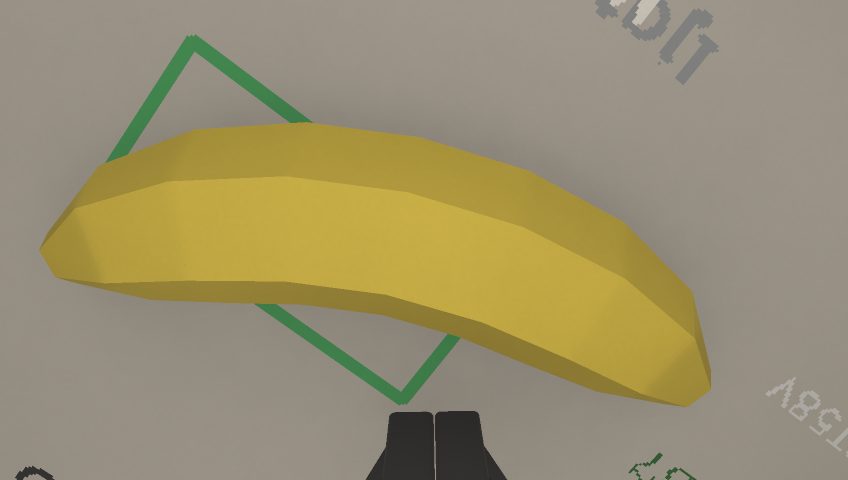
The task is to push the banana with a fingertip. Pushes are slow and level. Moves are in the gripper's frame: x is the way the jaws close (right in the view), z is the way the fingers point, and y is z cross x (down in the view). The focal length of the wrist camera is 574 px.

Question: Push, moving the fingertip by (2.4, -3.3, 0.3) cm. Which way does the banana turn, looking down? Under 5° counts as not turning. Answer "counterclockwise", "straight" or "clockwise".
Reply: counterclockwise
